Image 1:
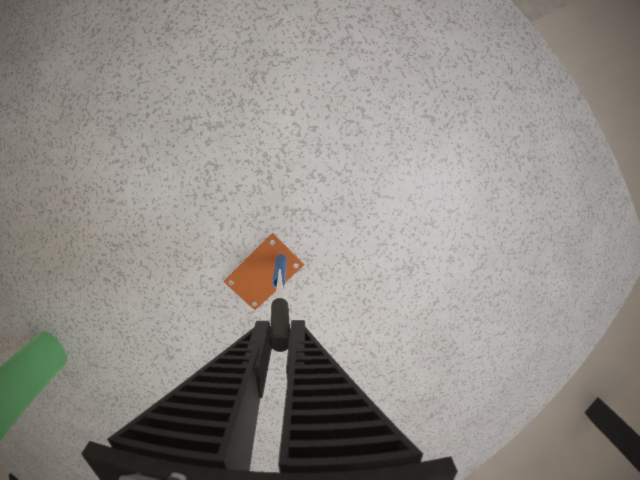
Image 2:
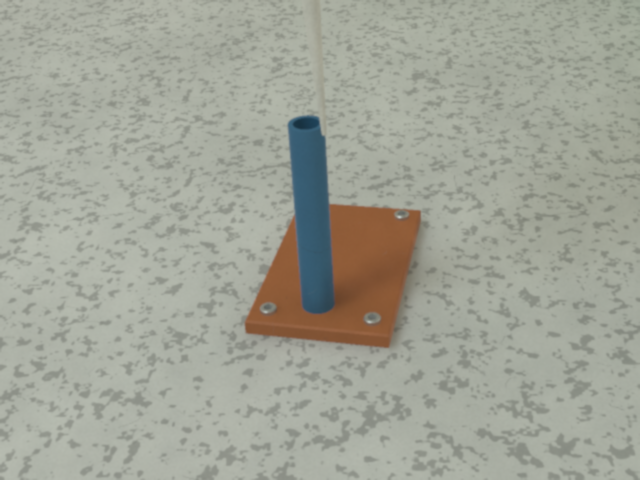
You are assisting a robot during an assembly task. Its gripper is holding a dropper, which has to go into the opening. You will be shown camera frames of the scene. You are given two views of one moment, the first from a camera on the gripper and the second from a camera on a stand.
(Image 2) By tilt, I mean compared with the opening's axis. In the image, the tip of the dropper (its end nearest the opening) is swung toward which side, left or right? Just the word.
right

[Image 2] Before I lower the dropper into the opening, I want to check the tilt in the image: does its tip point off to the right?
Yes

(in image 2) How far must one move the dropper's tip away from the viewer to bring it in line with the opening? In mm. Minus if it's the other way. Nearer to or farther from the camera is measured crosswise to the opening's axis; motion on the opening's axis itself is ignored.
9.0

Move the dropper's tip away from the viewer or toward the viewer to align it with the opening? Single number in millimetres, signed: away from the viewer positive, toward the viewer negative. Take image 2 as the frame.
9.0
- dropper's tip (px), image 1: (279, 269)
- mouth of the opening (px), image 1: (278, 282)
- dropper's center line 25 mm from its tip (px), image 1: (279, 283)
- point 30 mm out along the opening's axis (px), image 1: (276, 300)
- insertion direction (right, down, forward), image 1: [-0.07, -0.26, 0.96]
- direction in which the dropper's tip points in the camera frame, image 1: [-0.11, -0.28, 0.95]
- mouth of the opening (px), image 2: (306, 123)
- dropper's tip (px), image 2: (324, 134)
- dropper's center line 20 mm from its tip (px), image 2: (316, 56)
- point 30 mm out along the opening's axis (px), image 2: (298, 6)
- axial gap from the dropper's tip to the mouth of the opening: 1.3 mm
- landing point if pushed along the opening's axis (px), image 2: (324, 139)
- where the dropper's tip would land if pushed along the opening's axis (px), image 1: (279, 269)

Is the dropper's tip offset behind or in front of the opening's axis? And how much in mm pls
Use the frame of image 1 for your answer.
10.0 mm in front
